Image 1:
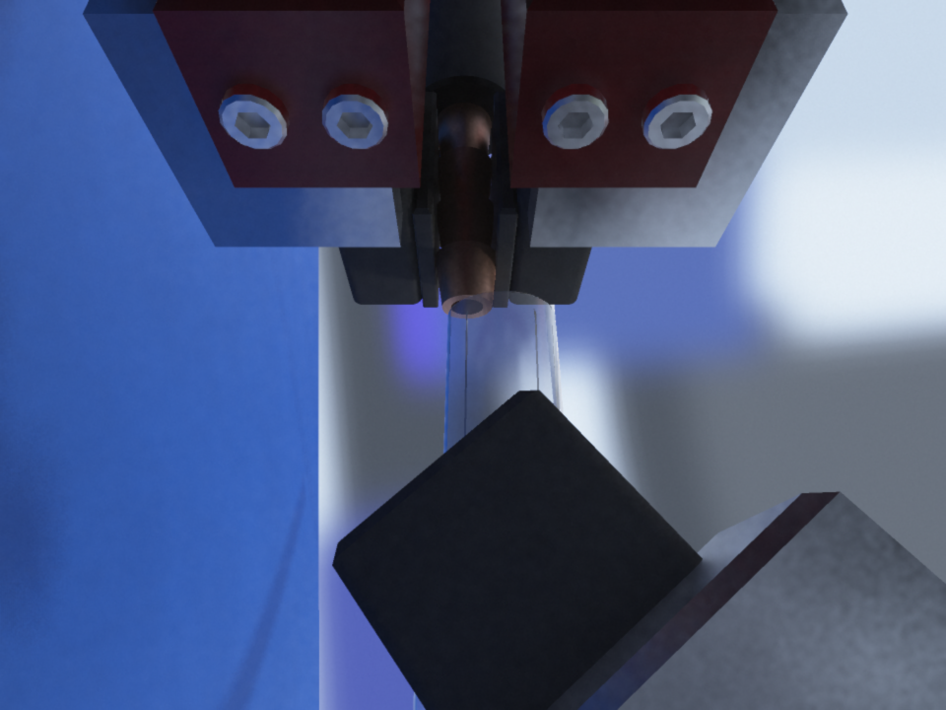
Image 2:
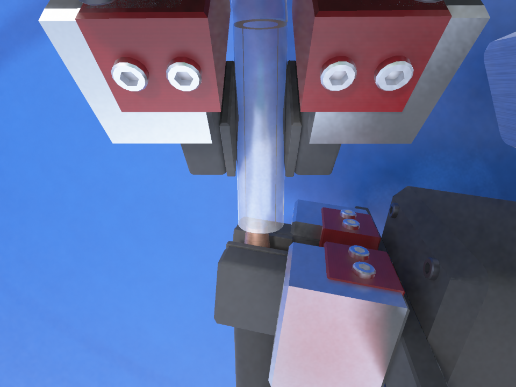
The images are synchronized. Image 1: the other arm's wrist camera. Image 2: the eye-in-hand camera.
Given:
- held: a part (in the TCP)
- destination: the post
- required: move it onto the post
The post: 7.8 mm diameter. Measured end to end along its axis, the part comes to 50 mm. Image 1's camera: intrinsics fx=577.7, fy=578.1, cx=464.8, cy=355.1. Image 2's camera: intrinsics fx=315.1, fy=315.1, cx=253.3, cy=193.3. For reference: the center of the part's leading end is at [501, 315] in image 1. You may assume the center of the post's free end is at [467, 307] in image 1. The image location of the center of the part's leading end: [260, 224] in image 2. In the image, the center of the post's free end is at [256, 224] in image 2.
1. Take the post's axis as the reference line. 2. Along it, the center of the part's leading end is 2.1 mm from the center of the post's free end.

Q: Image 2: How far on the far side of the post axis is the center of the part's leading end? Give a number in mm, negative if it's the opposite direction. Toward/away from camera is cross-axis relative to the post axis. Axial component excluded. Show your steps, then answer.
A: Image 2: leading end at [260, 224], post at [256, 224]
Image 1: leading end at [501, 315], post at [467, 307]
Let g be the gap along the axis, d the offset away from image 2's camera, and s the offset to the right in image 2
s ≈ 1.1 mm
In image 2 it looks 0.1 mm out along the axis: 0.9 g + 0.44 d = 0.1
In image 1 it looks 4.0 mm across the axis (right is positive): -0.99 d - 0.14 s = 4.0
Solving: g = 2.2 mm, d = -4.2 mm
Answer: -4.2
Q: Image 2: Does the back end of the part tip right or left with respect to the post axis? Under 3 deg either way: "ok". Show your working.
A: Leading end at [260, 224]
30 mm back along its center line: [260, 113]
If it were straight, that would be at [261, 114]
The difference has a component of 0.6 px left
At about 4.06 px/mm, that's 0.6 / 4.06 = 0.1 mm
Its back end leans asin(0.1 / 30) = 0° that way
Answer: ok
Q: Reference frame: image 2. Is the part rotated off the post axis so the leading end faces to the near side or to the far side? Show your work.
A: If it were straight, the part would be seen about 64° from end-on
It's seen about 66° from end-on
Its back end leans 66 - 64 = 2° to the far side, so its leading end points to the near side
Answer: near side
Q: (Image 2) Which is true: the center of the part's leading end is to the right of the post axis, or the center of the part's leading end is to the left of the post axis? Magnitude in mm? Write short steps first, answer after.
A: Leading end at [260, 224], post at [256, 224]
Gap along the axis ≈ 2.1 mm
Pushed straight on, it lands at [260, 231]
Its miss has a component of 3.9 px right
Scale that way ≈ 3.48 px/mm
Offset = 3.9 / 3.48 = 1.1 mm
Answer: right, 1.1 mm
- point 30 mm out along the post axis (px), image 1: [472, 569]
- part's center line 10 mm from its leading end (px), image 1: [501, 396]
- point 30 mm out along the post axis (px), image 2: [256, 120]
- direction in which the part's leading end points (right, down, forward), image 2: [0.01, 0.95, 0.32]
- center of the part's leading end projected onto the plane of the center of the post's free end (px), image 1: [500, 299]
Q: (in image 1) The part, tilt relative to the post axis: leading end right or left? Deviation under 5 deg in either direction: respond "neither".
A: neither
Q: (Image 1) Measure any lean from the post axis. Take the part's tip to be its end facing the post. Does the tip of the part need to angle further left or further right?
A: Further left
